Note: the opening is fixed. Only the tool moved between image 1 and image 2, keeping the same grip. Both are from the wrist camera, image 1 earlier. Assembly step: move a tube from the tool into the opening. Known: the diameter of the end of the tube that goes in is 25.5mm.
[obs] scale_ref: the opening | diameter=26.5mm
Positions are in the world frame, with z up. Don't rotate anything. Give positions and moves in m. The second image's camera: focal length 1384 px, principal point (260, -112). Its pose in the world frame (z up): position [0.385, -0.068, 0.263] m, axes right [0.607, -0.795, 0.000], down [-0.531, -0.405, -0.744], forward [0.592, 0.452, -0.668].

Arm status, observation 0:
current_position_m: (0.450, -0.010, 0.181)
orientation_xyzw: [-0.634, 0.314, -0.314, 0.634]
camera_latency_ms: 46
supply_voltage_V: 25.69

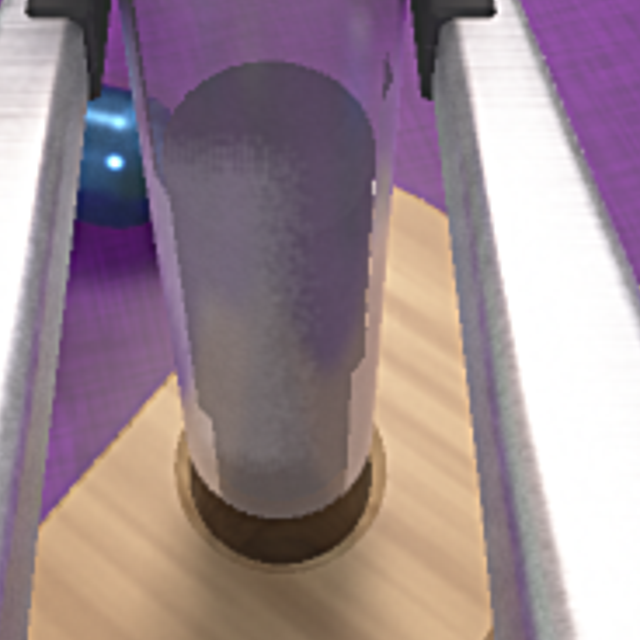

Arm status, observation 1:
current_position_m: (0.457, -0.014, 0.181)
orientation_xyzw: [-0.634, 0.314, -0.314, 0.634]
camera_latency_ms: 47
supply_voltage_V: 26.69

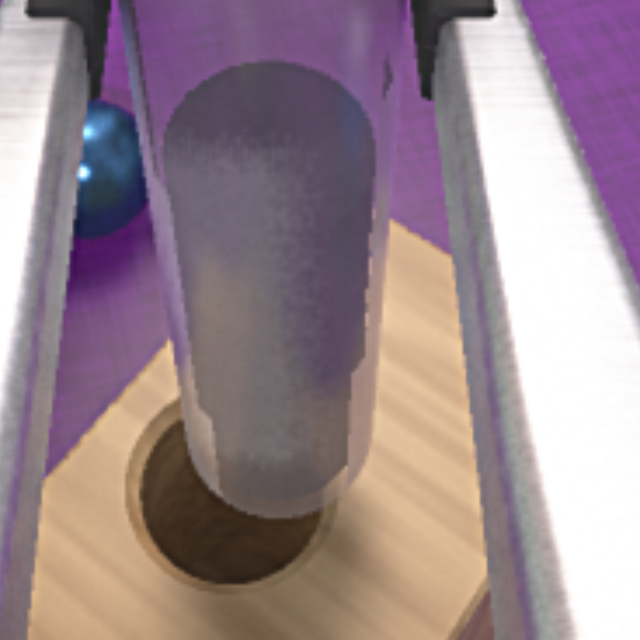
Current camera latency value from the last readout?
47 ms
